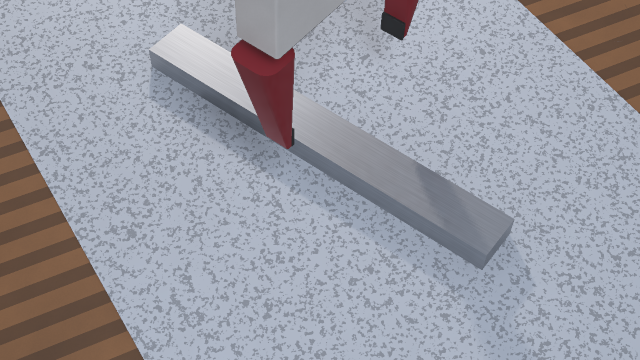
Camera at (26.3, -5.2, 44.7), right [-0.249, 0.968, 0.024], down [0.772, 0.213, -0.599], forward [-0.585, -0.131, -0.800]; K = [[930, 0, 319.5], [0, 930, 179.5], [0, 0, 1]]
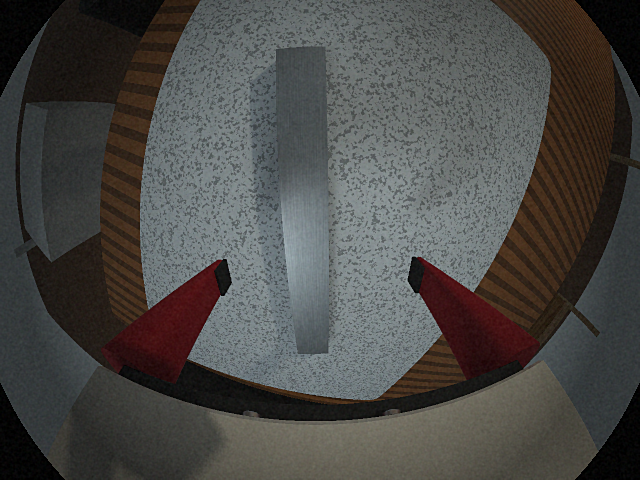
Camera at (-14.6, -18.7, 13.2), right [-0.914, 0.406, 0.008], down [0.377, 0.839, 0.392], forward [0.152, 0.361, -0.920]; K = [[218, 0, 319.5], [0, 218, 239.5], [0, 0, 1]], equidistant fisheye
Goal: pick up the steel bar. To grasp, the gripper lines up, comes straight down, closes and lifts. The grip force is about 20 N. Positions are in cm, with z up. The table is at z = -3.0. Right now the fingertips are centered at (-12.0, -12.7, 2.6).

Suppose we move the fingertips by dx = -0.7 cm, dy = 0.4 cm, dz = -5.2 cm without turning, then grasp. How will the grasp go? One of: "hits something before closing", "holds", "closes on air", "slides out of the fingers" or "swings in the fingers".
holds
